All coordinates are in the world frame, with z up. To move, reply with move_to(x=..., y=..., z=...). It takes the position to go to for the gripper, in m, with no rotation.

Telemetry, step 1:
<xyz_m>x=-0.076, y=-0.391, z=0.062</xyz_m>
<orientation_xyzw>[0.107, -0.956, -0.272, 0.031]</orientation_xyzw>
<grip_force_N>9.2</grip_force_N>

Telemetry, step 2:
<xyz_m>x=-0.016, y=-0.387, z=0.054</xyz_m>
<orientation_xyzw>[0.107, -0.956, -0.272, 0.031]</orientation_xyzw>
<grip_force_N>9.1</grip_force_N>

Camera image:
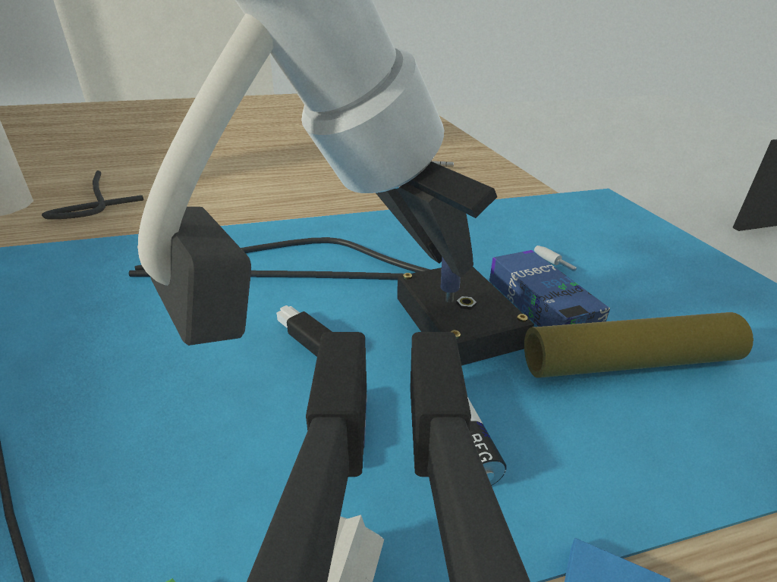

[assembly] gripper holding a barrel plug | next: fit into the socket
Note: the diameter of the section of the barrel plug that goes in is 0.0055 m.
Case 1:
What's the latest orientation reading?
[0.107, -0.956, -0.272, 0.031]

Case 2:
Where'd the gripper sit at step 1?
x=-0.076, y=-0.391, z=0.062

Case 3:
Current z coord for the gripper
0.054

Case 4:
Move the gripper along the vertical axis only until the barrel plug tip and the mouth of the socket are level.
move_to(x=-0.016, y=-0.387, z=0.053)
